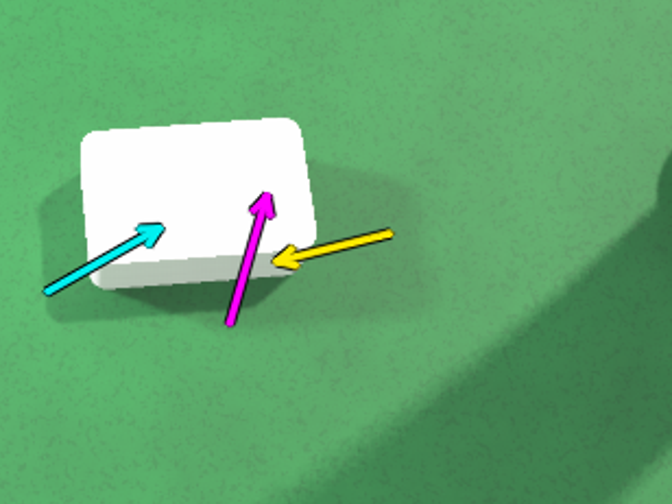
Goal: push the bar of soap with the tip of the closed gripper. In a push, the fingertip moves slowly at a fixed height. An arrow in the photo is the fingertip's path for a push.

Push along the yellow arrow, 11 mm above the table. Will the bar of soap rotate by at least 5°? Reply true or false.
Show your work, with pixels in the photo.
The push goes from [389, 233] to [277, 261].
In the photo, it goes mostly left.
The center of mass is at [193, 204].
The push's line passes below the center of mass.
Pushing left, below the center of mass, turns it clockwise.
Answer: true
